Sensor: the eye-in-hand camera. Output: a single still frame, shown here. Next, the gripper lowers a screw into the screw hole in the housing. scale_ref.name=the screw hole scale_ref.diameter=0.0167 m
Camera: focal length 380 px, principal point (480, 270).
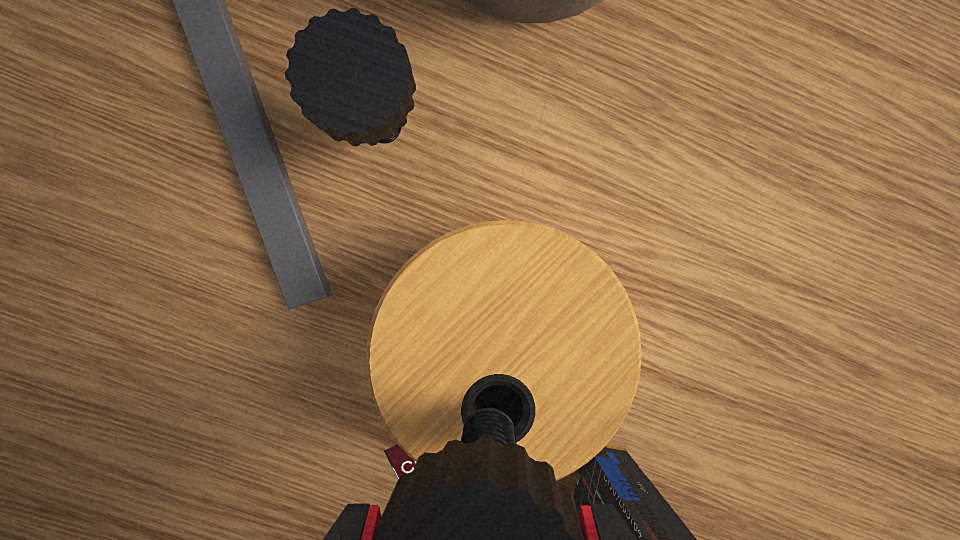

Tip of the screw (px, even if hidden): (489, 432)
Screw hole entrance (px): (498, 412)
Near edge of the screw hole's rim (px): (494, 387)
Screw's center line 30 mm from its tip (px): (484, 499)
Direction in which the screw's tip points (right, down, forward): [0.06, -0.07, 1.00]
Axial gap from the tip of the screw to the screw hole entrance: 9.6 mm
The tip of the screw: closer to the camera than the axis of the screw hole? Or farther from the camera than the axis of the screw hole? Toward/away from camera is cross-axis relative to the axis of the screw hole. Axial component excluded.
Farther
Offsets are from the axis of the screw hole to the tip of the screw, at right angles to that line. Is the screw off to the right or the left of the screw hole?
It's off to the left.
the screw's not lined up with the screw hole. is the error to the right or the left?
to the left
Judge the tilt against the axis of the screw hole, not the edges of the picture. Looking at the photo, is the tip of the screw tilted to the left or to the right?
To the right.
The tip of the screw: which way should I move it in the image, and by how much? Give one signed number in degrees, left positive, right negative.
6°
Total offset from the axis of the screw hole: 4.0 mm
